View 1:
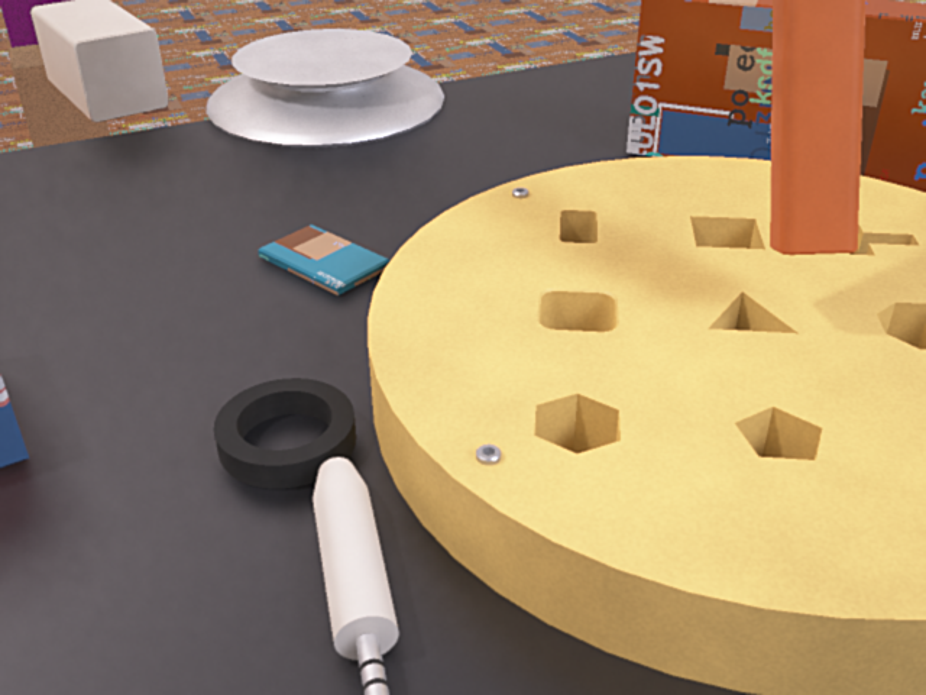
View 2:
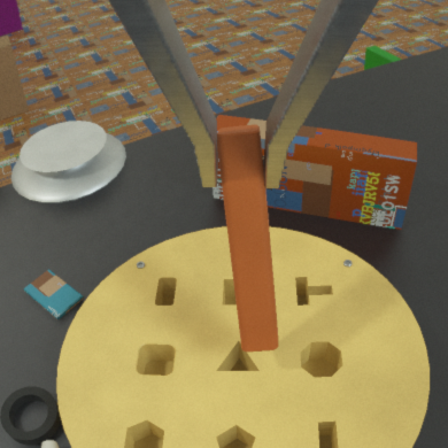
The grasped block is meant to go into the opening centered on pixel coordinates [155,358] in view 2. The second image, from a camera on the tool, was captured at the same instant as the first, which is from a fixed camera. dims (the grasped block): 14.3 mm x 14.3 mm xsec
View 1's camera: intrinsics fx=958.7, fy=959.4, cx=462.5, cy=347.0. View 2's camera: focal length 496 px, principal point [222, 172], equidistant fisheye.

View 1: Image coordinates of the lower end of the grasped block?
[812, 250]

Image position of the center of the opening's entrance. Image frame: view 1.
[578, 309]

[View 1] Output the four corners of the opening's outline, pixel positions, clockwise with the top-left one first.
[541, 288], [614, 291], [617, 331], [539, 327]

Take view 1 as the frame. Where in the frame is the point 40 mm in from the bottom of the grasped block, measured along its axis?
[817, 36]

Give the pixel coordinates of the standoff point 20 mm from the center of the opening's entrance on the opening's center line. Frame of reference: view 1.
[584, 223]

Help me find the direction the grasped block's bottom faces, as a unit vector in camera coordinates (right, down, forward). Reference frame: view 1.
[0.05, 0.98, 0.20]

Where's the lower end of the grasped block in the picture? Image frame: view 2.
[260, 341]

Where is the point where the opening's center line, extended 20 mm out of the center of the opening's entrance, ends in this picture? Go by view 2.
[148, 333]

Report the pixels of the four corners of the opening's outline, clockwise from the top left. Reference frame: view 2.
[140, 343], [175, 344], [172, 375], [135, 373]

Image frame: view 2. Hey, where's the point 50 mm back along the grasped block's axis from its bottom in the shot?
[248, 224]

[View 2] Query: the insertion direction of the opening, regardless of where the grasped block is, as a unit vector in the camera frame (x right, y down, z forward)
[0.05, 0.79, 0.60]

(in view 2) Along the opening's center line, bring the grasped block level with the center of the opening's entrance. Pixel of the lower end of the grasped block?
[260, 363]

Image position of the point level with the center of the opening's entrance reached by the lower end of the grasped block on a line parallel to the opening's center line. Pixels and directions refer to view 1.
[796, 322]

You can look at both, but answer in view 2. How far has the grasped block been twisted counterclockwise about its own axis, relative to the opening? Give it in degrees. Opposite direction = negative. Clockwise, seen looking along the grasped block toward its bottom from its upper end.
0

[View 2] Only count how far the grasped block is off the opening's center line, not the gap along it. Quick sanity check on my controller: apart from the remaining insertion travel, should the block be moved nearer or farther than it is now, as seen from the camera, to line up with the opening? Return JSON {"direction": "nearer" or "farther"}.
{"direction": "farther"}

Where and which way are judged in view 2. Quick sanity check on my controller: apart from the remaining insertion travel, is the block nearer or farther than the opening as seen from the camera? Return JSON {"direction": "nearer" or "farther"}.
{"direction": "nearer"}

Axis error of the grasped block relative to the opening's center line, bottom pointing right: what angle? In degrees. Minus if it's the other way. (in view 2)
1

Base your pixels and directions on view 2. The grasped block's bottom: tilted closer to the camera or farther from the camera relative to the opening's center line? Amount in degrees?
Closer, 23°
